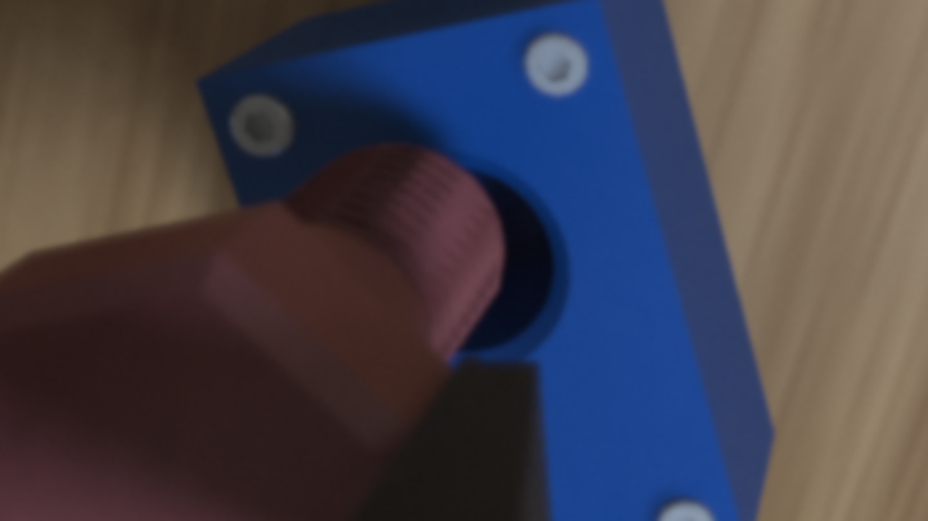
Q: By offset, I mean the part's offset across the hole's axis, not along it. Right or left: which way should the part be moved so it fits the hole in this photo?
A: right
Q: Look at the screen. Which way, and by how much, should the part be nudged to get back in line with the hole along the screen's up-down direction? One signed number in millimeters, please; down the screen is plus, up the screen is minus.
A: +6.0 mm
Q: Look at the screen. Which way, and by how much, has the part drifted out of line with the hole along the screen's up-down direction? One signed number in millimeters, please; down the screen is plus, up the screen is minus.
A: -6.0 mm
